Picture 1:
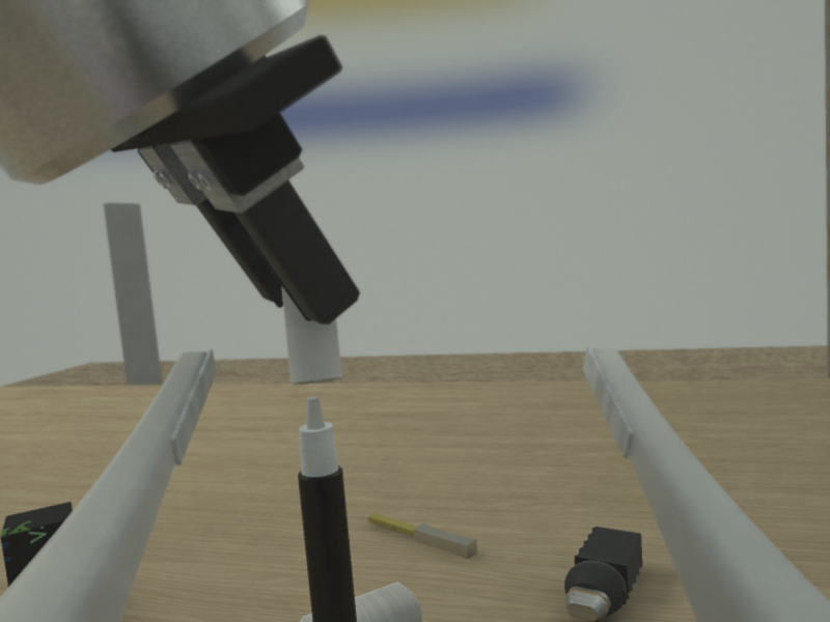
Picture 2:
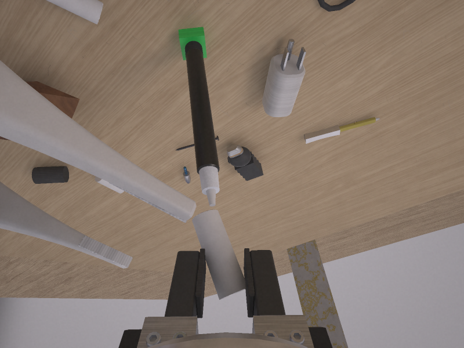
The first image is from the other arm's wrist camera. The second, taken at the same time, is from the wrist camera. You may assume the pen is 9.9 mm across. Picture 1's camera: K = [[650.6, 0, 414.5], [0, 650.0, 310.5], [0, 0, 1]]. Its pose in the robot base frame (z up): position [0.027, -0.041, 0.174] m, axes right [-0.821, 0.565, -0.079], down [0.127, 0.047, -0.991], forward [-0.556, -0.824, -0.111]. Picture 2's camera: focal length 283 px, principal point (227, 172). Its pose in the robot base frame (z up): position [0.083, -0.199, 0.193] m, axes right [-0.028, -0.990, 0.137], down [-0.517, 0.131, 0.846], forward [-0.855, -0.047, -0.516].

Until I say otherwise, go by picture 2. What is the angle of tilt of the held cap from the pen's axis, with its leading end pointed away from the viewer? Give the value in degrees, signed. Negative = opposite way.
-5.5
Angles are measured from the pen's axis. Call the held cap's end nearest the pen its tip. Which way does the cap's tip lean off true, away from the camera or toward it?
Toward
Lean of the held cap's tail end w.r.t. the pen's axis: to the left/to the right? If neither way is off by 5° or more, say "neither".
right
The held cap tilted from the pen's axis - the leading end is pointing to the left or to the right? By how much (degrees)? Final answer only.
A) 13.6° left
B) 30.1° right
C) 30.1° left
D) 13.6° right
A
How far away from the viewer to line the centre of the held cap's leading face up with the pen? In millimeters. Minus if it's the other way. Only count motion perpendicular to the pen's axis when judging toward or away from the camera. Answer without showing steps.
0.2
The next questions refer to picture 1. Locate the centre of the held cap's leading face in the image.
(316, 381)
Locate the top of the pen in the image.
(312, 398)
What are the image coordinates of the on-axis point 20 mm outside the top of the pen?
(305, 322)
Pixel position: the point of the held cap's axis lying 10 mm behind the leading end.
(313, 343)
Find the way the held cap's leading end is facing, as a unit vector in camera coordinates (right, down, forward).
[0.12, 0.98, -0.14]
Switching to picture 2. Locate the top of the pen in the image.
(212, 205)
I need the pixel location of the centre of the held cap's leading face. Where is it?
(205, 215)
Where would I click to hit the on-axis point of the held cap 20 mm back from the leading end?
(219, 255)
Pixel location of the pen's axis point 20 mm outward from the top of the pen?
(217, 245)
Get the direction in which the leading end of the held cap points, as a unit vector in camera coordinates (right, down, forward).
[-0.36, -0.84, 0.40]
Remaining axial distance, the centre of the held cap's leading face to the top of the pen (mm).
5.0 mm
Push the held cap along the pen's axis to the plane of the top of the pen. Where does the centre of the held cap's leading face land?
(204, 206)
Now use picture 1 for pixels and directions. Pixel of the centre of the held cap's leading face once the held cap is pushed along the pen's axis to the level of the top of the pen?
(318, 400)
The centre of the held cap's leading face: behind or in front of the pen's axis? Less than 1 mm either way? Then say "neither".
in front
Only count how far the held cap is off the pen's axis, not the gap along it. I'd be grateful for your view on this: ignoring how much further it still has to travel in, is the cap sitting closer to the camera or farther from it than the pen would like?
closer
